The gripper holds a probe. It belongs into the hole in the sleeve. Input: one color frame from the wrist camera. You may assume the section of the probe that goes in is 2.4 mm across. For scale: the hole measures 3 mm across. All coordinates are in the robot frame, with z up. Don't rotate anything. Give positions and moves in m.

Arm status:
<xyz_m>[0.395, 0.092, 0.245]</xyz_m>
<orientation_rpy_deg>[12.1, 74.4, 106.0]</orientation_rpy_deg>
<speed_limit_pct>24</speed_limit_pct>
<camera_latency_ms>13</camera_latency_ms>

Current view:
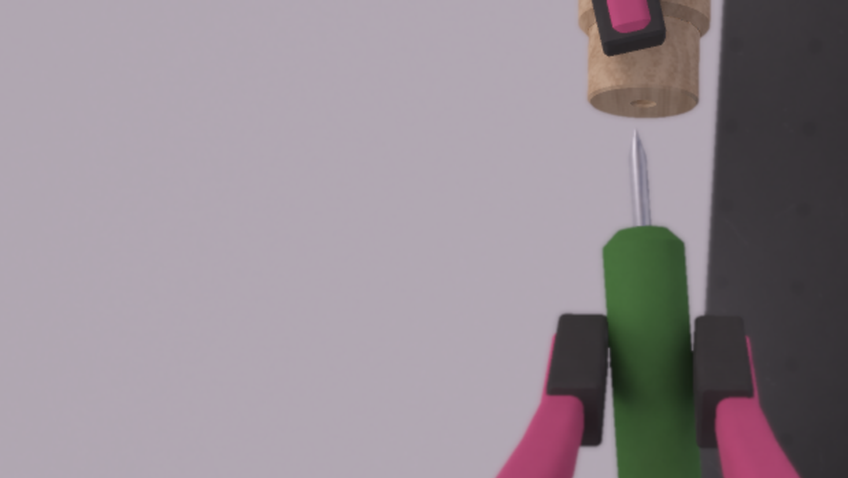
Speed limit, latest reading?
24%
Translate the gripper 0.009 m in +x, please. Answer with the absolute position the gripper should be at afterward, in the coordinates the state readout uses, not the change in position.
[0.404, 0.092, 0.245]
